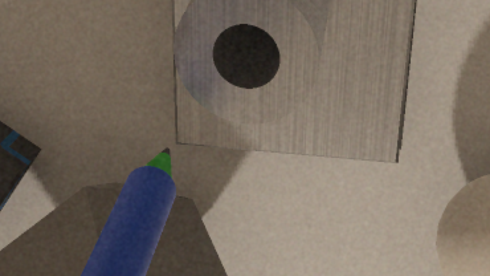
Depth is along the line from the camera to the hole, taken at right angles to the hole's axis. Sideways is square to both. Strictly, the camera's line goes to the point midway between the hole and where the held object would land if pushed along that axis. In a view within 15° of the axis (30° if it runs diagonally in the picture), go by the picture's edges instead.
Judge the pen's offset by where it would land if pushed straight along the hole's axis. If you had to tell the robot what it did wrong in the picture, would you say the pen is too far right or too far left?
I'd say it's too far left.
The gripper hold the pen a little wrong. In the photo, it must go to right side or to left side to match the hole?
Right side
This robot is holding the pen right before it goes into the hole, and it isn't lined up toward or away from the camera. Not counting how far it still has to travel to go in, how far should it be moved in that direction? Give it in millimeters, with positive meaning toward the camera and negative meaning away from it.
+20 mm
